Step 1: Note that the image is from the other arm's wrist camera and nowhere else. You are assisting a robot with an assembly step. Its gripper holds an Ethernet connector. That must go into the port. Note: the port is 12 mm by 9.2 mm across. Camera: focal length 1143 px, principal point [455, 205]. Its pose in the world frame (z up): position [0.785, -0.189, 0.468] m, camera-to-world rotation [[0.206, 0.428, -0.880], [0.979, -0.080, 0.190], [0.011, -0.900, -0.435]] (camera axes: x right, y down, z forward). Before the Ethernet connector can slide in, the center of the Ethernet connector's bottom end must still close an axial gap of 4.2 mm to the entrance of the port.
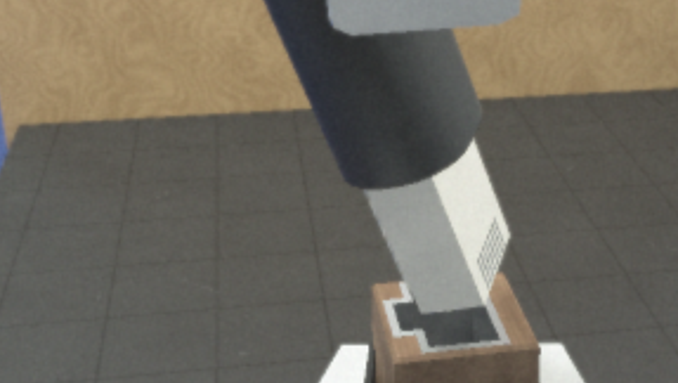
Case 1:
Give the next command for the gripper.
Swing the Ethernet connector's tail end 20 degrees right and 4 degrees away from the camera, pivoting on its lower end. Roll it 27 degrees counterclockwise, as seen from its tail end. Move the Ethernet connector 1.5 mm left. Then push it straight in.

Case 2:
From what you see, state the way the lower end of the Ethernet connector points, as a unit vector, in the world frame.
[0.01, 0.35, -0.94]

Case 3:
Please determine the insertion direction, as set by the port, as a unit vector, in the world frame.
[0.00, 0.00, -1.00]

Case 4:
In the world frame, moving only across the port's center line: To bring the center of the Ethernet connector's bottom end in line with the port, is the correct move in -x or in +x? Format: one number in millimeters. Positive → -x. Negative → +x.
0.1
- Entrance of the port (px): [452, 312]
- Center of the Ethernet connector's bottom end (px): [467, 275]
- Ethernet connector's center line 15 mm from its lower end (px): [415, 147]
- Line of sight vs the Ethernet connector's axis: 59 degrees
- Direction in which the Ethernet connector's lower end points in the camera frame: [0.33, 0.82, 0.47]
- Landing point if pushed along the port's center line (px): [467, 311]
